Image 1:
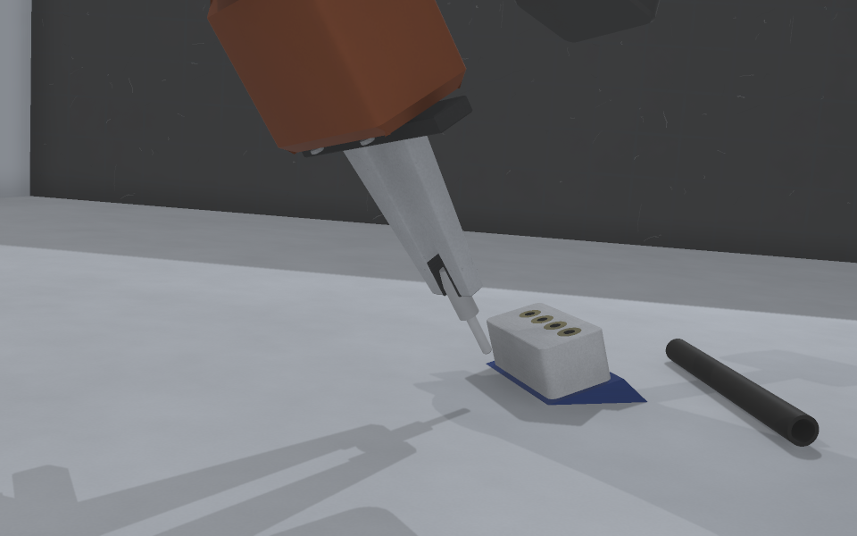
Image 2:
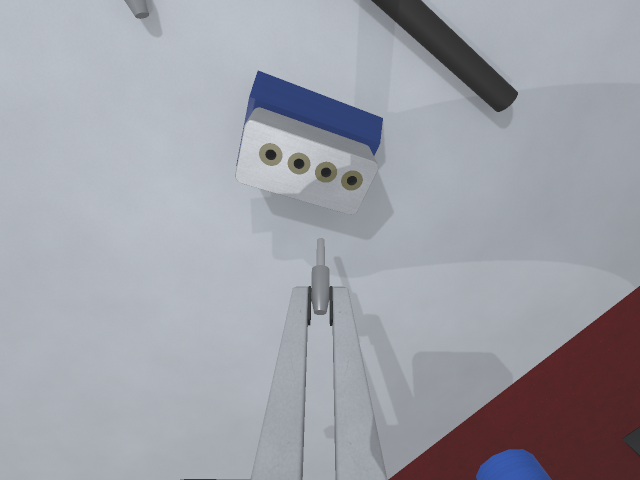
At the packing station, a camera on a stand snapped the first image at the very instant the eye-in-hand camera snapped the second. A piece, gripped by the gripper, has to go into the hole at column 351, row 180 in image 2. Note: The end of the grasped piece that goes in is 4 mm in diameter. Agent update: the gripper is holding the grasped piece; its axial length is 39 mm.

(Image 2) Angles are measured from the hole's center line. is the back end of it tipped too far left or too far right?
left

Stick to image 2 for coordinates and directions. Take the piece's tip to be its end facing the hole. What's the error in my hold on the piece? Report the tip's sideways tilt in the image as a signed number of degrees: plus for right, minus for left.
4°

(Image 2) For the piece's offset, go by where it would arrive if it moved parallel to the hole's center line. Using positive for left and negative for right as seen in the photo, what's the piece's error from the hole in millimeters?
+19 mm

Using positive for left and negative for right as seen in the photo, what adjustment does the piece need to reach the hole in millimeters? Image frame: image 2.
-19 mm

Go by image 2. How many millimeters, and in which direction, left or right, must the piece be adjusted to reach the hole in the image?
19 mm, right

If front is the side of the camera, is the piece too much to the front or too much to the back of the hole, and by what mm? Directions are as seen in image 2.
Too much to the back, 29 mm.

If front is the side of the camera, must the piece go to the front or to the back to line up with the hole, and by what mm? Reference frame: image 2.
To the front, 29 mm.

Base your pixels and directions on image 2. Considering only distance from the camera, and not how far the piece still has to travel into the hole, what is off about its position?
It is too far from the camera

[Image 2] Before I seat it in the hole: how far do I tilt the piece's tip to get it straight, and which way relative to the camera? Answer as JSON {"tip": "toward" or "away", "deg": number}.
{"tip": "away", "deg": 15}

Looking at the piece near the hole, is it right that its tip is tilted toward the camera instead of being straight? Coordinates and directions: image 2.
Yes
